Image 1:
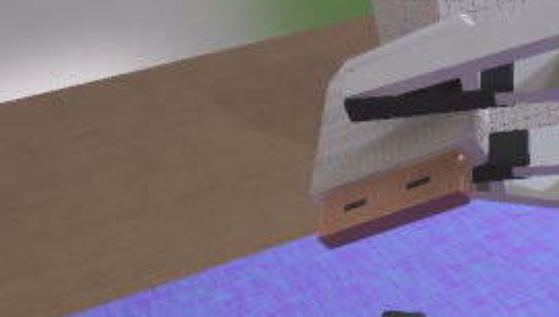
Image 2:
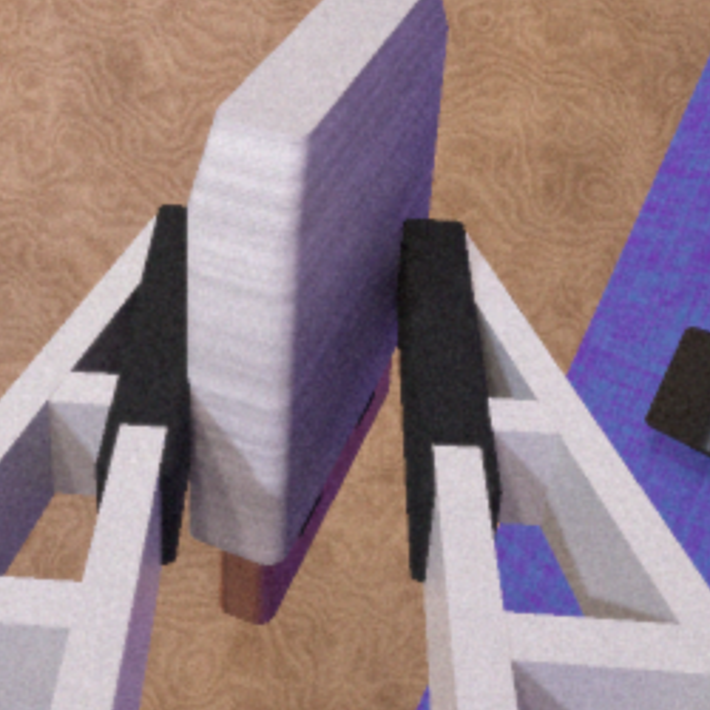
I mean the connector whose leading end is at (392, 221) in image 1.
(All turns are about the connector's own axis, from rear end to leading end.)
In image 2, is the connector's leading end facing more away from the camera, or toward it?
Away
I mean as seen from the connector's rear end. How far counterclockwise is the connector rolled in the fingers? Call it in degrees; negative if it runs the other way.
-20.0
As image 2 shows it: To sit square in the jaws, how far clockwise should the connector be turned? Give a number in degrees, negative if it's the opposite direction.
-20.0
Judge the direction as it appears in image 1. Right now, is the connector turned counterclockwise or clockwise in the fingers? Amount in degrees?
20.0 deg counterclockwise
